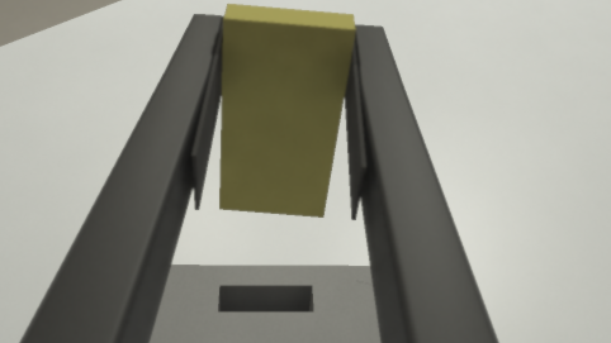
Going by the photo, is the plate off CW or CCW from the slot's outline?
It's off 3.7° CW.
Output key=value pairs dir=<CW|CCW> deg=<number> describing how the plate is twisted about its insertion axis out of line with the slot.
dir=CW deg=3.7
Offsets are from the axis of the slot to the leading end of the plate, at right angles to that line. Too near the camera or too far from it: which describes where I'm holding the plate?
Too near the camera.
